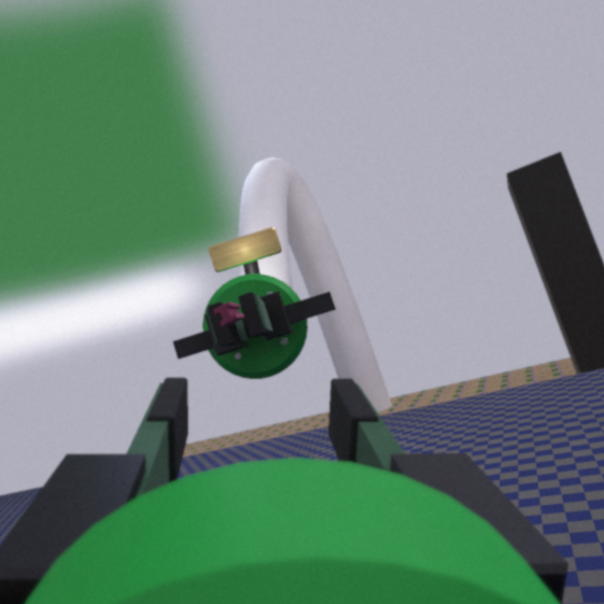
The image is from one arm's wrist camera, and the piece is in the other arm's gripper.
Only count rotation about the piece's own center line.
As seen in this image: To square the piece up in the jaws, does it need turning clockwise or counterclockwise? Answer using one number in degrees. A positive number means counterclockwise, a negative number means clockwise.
-11.3
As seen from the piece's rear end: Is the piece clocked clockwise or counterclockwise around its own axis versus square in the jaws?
clockwise
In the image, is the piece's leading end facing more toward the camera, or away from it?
toward
